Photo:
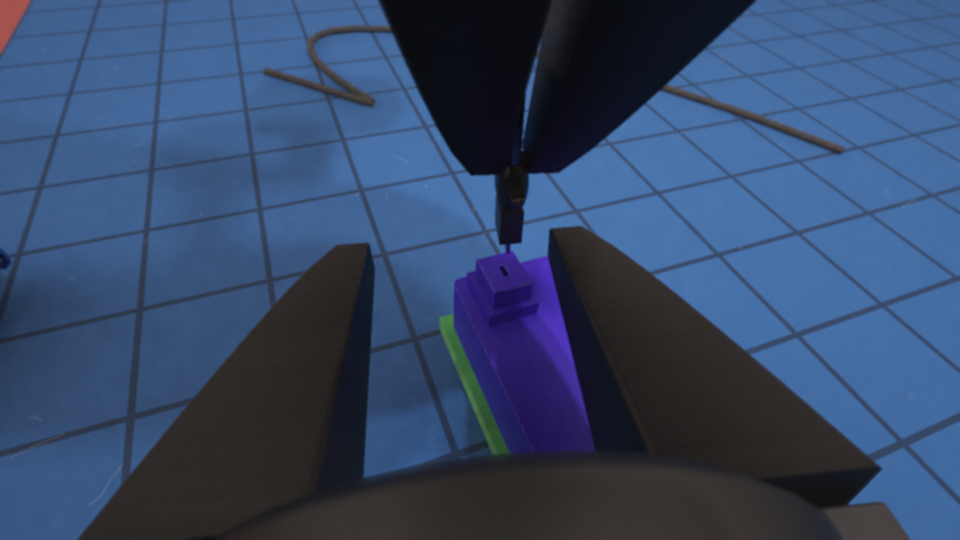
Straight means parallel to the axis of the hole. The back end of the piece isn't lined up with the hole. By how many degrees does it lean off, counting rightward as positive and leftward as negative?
-2°
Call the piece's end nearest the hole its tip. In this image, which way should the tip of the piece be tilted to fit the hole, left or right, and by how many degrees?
Left, 2 degrees
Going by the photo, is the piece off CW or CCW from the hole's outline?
It's off 15° CW.
